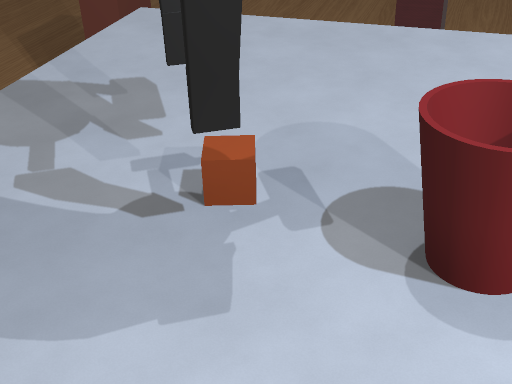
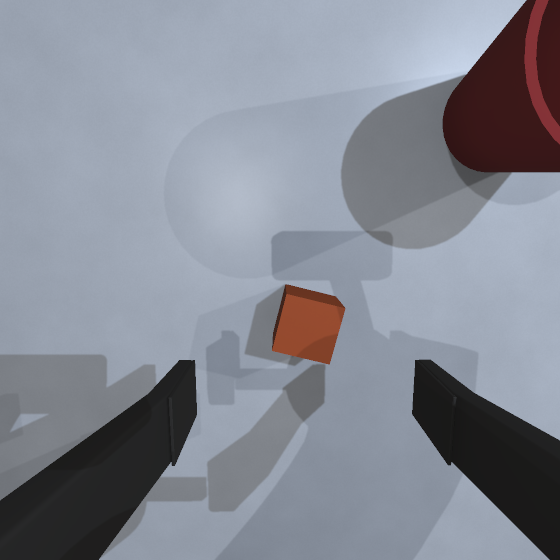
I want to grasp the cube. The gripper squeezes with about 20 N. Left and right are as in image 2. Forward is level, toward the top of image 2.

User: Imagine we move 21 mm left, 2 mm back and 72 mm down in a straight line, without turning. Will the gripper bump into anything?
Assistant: Yes.
